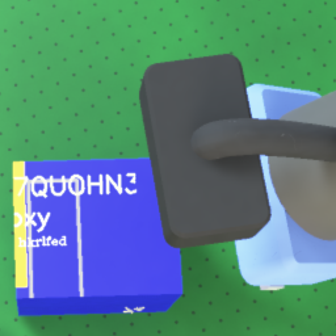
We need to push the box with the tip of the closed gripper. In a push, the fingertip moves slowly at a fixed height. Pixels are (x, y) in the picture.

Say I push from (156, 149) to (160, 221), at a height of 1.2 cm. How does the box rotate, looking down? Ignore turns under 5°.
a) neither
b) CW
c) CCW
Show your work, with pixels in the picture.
In the picture, it goes mostly down.
The center of mass is at (92, 240). Projected to the push's height, it's at (90, 247).
The push's line passes right of the center of mass.
Pushing down, right of the center of mass, turns it clockwise.
Answer: b
